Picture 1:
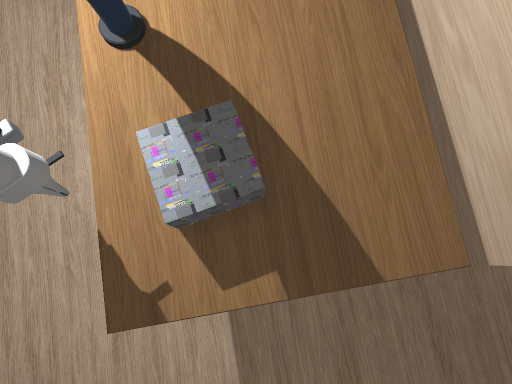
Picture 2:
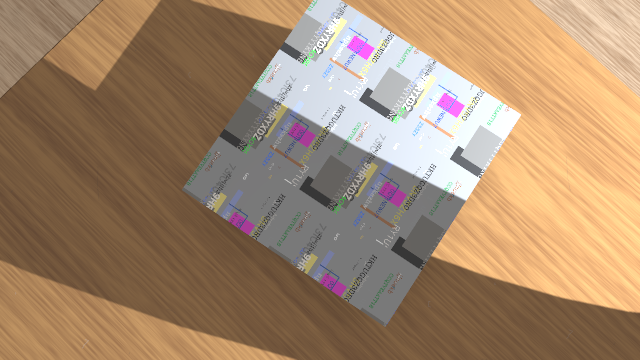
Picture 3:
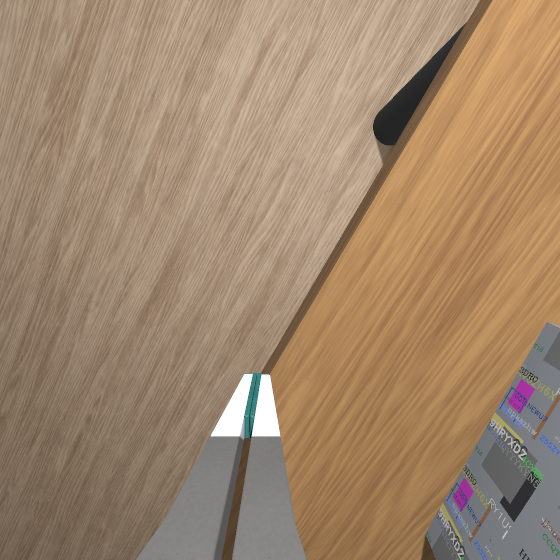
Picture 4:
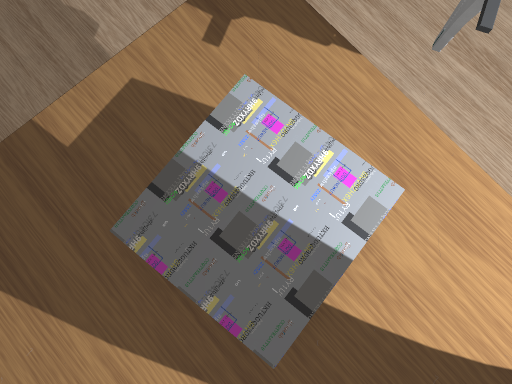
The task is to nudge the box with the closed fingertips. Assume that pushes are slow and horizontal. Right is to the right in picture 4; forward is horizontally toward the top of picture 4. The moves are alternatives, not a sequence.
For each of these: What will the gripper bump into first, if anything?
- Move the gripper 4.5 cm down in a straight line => Nothing
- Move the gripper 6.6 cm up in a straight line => Nothing
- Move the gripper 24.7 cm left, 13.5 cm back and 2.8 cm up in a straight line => The box
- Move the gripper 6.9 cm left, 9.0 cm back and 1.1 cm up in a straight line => Nothing
